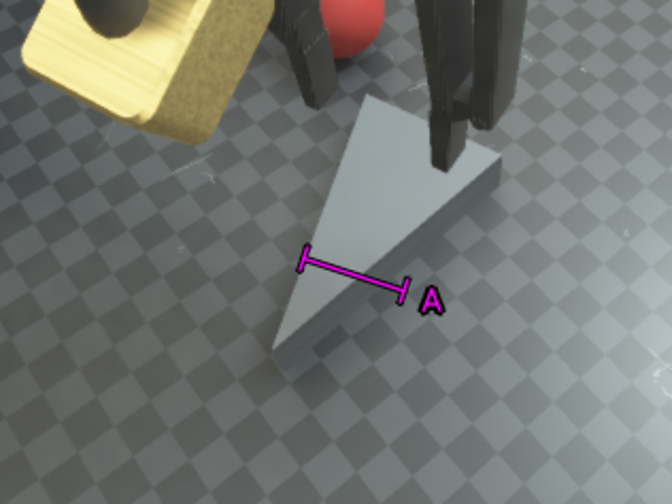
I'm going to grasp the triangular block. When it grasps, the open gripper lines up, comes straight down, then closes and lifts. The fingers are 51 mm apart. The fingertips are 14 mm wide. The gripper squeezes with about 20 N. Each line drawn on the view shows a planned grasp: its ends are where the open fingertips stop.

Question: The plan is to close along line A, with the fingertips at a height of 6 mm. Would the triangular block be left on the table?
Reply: No
